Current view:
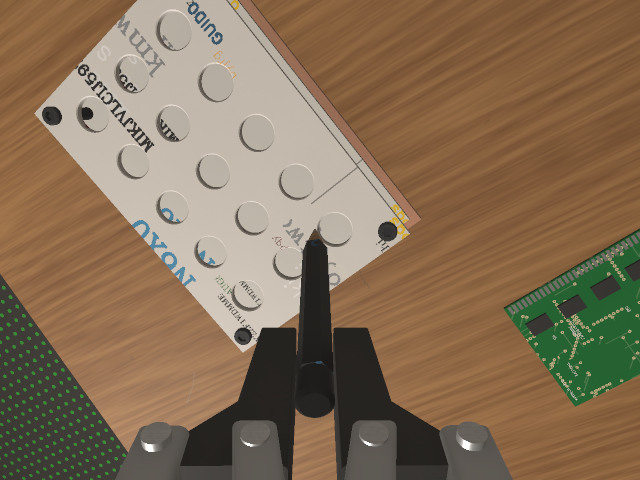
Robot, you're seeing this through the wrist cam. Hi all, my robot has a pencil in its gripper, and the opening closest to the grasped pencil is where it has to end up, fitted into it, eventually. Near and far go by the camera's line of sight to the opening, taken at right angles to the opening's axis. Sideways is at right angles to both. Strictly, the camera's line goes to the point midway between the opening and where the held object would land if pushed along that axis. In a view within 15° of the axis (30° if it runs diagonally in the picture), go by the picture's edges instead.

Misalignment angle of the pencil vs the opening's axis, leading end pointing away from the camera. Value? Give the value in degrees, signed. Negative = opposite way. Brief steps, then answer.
Leading end at (315, 229)
50 mm back along its center line: (314, 302)
If it were straight, that would be at (283, 279)
The difference has a component of 6.3 px away from the camera
At about 3.46 px/mm, that's 6.3 / 3.46 = 1.8 mm
Its tail end leans asin(1.8 / 50) = 2° that way, so its leading end points toward the camera
Answer: -2

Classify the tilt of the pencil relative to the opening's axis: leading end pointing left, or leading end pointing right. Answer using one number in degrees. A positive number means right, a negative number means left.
-12

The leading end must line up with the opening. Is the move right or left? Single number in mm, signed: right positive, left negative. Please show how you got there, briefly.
Leading end at (315, 229), opening at (334, 229)
Gap along the axis ≈ 1.8 mm
Pushed straight in, it lands at (315, 228)
Its miss has a component of 17.1 px left
Scale that way ≈ 2.79 px/mm
Offset = 17.1 / 2.79 = 6.1 mm
Answer: +6.1
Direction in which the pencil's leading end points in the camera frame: [-0.01, -0.41, 0.91]
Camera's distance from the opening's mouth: 17.9 cm
